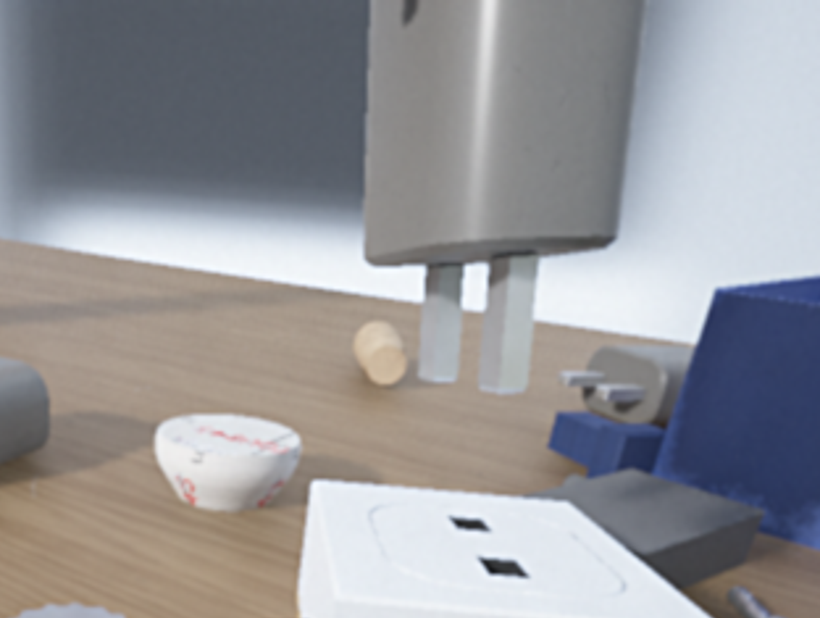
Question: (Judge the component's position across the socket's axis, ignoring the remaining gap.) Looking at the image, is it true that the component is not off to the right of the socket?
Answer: Yes

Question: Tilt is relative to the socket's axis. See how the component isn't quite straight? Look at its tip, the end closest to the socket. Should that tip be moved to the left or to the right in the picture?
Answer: Left
